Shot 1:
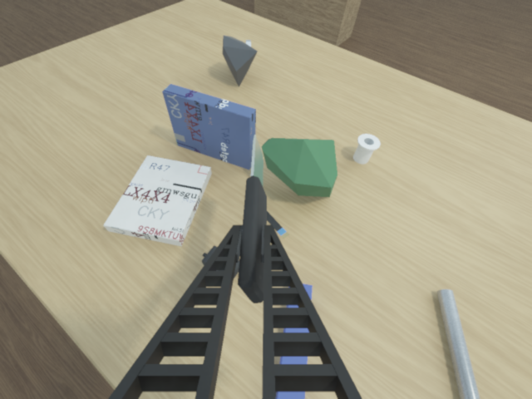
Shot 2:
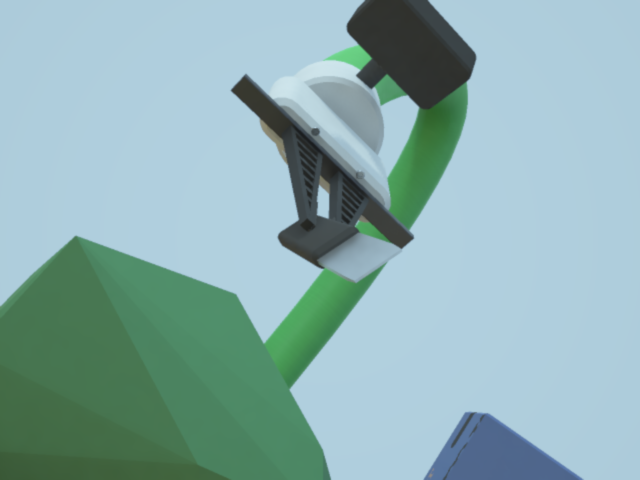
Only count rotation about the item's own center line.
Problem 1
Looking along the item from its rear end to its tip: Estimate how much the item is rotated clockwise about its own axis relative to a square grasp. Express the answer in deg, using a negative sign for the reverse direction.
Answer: -16
